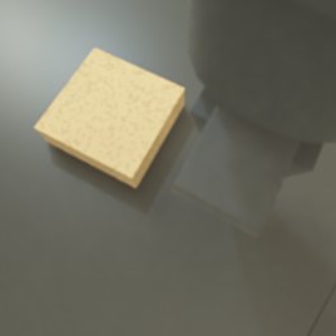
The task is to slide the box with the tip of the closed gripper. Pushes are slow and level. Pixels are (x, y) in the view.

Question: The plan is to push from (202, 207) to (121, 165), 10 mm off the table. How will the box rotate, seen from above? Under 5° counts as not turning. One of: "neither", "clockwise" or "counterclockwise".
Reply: clockwise
